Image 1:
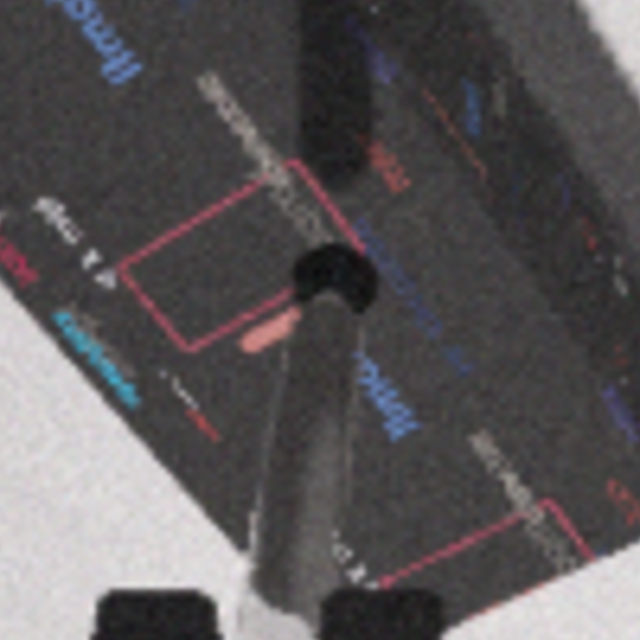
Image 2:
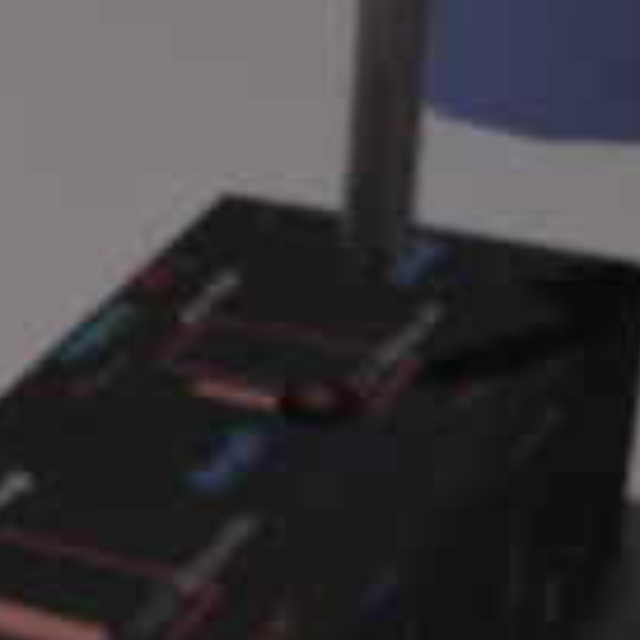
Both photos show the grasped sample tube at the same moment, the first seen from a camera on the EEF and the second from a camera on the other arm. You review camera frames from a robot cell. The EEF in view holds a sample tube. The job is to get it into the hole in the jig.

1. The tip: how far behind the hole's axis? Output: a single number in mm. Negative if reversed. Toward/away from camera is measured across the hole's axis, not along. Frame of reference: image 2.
2.7
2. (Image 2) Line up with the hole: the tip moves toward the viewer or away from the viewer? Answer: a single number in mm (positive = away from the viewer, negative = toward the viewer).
-2.7
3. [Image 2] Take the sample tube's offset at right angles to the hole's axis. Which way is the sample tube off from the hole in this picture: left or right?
right
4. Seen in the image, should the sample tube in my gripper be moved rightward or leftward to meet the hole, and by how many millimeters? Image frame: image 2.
Leftward, 4.6 mm
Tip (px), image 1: (330, 298)
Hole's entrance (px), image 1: (334, 282)
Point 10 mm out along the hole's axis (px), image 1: (328, 326)
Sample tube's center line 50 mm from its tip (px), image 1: (288, 596)
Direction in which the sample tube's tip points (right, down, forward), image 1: [0.02, -0.63, 0.78]
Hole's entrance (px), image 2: (322, 405)
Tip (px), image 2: (373, 291)
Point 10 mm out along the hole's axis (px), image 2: (327, 324)
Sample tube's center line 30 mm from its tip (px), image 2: (392, 27)
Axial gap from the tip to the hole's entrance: 12.9 mm
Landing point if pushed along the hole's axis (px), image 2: (365, 396)
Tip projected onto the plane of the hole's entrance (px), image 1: (339, 242)
